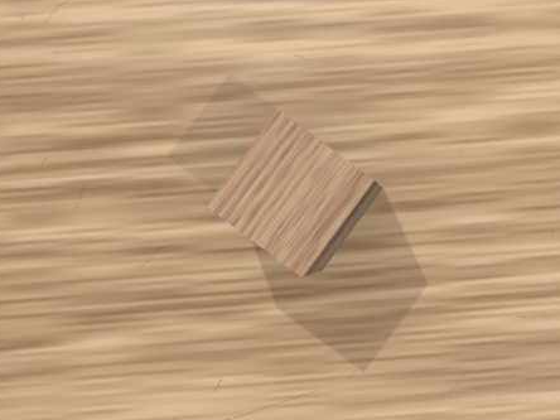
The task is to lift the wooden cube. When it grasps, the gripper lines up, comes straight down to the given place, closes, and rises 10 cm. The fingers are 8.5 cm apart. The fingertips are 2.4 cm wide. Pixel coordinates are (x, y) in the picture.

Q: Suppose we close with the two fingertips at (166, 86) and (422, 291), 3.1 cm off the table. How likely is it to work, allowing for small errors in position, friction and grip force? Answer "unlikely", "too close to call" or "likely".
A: too close to call
